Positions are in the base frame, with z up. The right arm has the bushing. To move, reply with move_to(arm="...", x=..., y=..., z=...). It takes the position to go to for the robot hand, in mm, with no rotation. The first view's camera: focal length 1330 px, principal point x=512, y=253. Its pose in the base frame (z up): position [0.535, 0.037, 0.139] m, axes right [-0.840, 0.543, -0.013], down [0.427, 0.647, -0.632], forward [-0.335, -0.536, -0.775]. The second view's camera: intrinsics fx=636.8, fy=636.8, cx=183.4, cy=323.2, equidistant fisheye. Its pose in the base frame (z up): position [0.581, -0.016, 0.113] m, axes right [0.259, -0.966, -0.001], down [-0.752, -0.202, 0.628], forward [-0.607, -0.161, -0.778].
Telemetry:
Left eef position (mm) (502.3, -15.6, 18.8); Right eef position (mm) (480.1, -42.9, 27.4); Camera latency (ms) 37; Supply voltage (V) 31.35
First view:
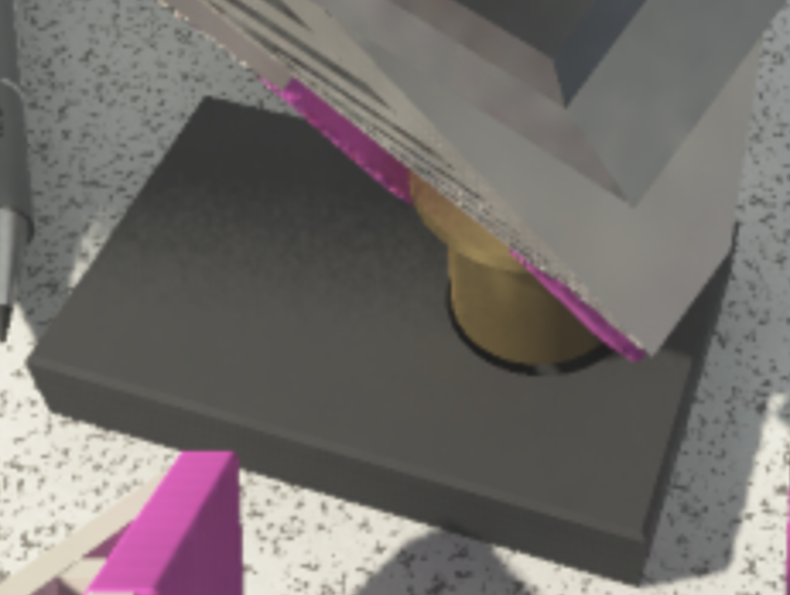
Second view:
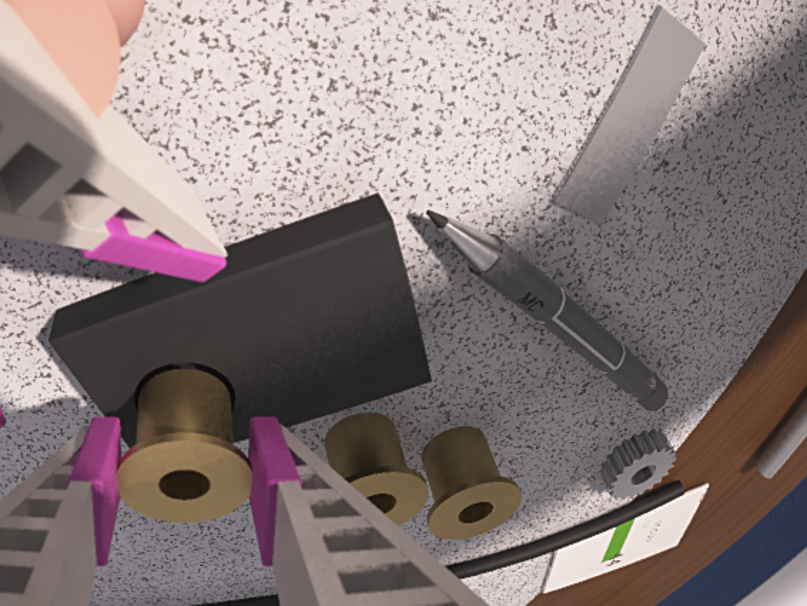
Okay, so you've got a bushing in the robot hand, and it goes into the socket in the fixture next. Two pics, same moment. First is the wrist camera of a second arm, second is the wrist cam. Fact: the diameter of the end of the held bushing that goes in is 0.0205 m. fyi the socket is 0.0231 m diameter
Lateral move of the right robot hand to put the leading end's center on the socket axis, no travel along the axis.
move_to(arm="right", x=479.3, y=-43.2, z=27.4)
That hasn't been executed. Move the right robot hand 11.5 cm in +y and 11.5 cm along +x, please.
move_to(arm="right", x=595.1, y=72.1, z=27.4)
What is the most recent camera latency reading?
37 ms
